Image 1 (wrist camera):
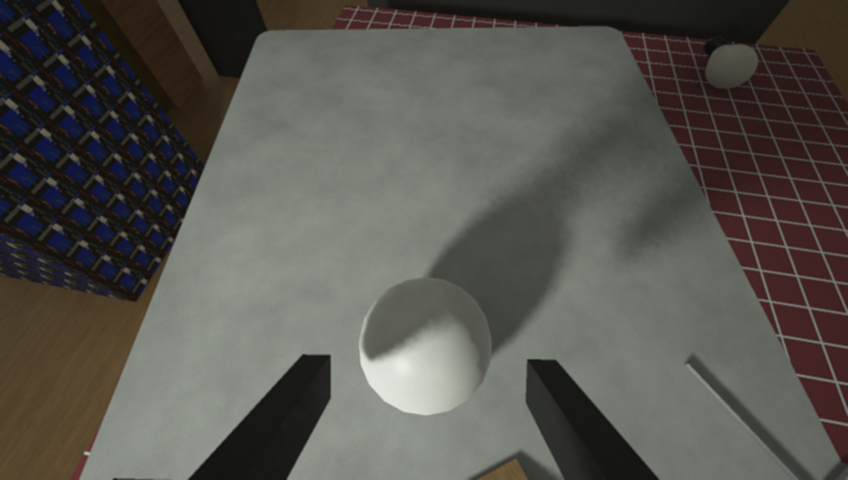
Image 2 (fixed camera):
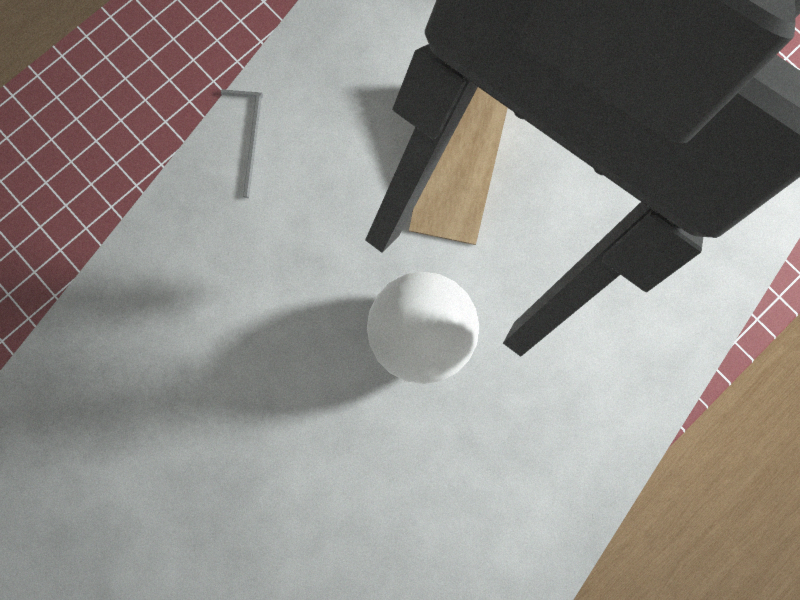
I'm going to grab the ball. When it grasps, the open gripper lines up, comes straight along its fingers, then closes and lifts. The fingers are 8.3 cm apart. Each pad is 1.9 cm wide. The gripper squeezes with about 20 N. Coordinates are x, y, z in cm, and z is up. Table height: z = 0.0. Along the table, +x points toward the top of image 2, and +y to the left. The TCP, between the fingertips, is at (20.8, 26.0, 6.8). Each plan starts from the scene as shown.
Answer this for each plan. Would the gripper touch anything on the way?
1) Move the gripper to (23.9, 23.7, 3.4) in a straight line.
No
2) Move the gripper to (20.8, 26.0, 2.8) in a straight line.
No
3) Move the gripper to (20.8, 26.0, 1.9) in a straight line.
No
